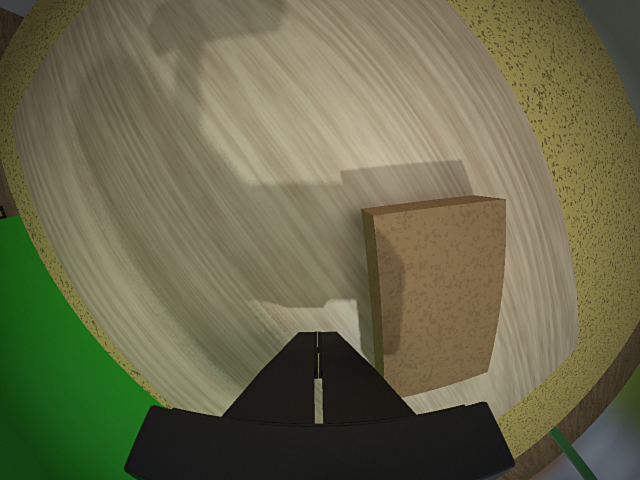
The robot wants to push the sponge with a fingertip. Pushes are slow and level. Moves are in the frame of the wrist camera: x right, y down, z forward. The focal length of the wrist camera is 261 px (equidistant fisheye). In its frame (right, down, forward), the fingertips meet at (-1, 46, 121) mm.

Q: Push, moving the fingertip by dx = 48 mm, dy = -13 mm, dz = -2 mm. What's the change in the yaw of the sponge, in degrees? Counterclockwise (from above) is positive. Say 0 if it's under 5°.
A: 0

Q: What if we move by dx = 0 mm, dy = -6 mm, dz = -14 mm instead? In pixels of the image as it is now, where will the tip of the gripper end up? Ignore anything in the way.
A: (317, 334)

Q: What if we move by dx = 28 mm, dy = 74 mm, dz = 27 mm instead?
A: (359, 416)
